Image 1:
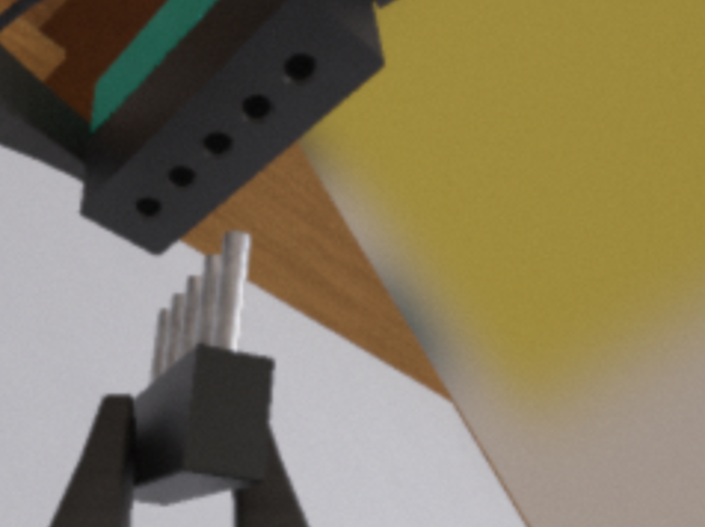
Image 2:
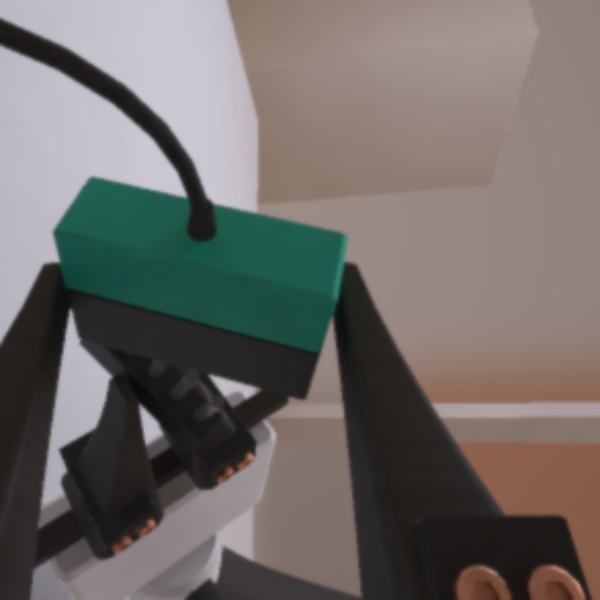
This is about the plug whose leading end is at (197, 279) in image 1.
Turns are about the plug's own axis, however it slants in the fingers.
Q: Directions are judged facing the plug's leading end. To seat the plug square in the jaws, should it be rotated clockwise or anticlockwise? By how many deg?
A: clockwise, 17°
